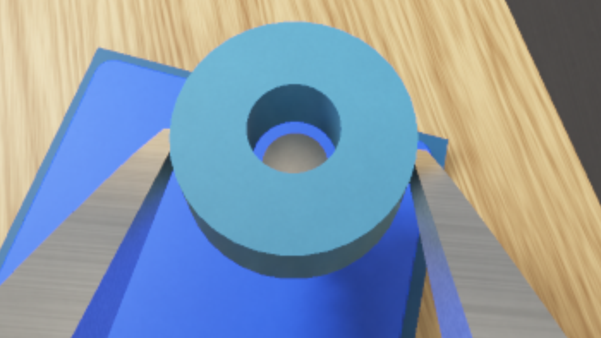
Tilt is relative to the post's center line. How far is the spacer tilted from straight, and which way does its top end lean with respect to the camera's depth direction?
2 degrees, top end away from the camera
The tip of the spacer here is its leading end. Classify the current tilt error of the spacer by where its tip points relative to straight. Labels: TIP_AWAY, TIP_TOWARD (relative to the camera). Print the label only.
TIP_TOWARD
